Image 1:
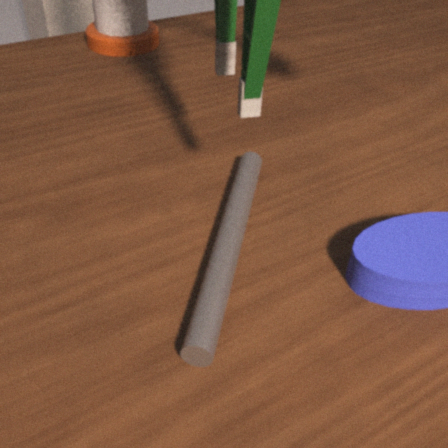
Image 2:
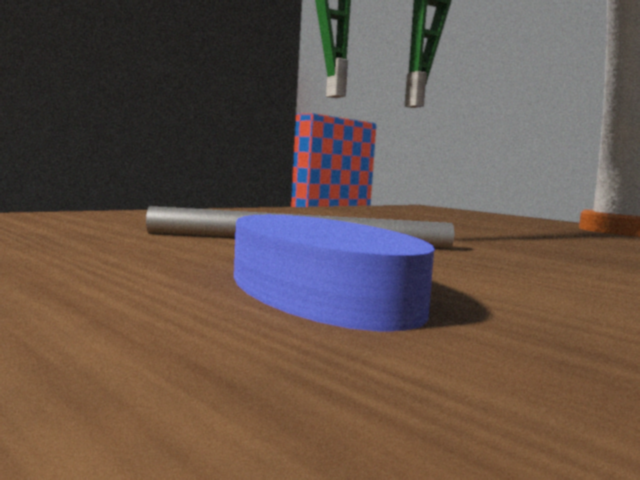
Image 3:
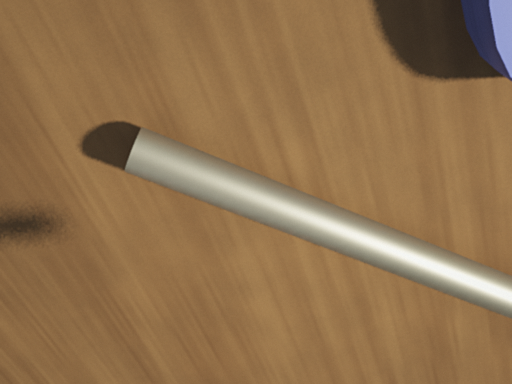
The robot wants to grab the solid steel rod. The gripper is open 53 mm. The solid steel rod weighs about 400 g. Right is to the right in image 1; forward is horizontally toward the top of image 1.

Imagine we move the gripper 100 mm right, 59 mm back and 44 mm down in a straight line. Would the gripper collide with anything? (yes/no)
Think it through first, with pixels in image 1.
Path of the gripper's tip: (235, 92) to (395, 205)
Height above the table: 95 mm to 51 mm
Nothing is in the way.
Answer: no
